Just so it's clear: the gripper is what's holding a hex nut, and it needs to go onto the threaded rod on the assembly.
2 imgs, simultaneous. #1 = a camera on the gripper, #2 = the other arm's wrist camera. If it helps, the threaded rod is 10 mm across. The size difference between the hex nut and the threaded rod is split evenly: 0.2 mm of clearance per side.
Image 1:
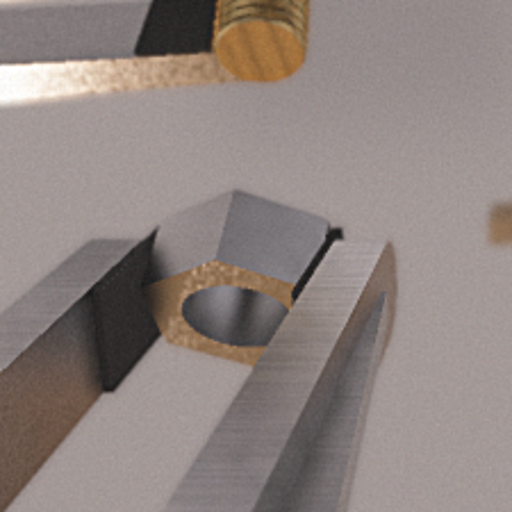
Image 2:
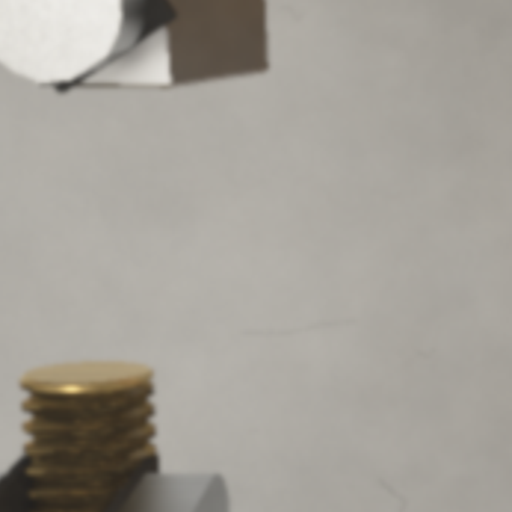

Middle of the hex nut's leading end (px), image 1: (256, 245)
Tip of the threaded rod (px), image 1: (260, 53)
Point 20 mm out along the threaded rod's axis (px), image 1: (248, 195)
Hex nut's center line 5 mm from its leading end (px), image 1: (246, 286)
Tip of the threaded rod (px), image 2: (87, 371)
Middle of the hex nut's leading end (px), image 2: (143, 71)
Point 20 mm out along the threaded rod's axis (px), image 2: (76, 100)
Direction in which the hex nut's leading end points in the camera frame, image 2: [0.00, 0.96, 0.28]
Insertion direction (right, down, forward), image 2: [0.00, 0.99, 0.14]
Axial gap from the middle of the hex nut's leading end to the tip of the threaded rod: 22.1 mm
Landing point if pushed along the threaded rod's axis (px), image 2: (154, 373)
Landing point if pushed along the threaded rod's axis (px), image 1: (268, 87)

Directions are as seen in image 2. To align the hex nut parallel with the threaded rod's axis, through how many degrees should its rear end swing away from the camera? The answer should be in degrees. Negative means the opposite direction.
+8

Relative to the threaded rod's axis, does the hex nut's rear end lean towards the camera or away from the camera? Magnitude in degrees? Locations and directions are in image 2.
Towards, 8°

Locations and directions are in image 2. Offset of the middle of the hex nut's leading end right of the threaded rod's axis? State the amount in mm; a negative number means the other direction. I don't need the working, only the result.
+4.8

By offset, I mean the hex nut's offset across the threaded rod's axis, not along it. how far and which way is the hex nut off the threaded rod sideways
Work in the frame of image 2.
4.8 mm right

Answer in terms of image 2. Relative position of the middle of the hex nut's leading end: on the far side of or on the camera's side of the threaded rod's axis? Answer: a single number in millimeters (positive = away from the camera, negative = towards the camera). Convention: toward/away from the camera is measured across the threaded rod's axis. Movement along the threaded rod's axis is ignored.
-1.9

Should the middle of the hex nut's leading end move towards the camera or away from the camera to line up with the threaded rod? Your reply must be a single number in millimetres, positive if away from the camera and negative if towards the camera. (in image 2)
+1.9

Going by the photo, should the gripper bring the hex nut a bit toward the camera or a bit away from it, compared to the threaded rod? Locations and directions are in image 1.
A bit toward the camera, 5.0 mm.
